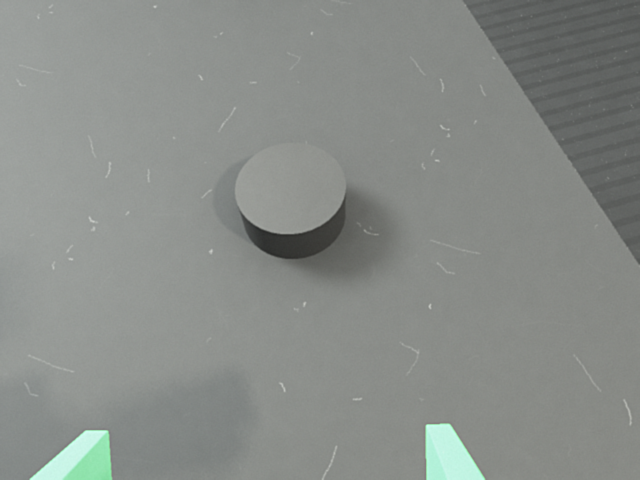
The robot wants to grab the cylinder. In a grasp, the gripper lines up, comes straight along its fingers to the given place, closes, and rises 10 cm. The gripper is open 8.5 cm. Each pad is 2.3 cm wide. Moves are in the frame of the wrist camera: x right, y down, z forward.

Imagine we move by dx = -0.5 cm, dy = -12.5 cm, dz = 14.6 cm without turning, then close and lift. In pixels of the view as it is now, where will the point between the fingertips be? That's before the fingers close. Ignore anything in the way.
(284, 121)

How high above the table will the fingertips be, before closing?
4.3 cm

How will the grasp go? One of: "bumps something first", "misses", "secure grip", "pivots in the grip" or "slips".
misses
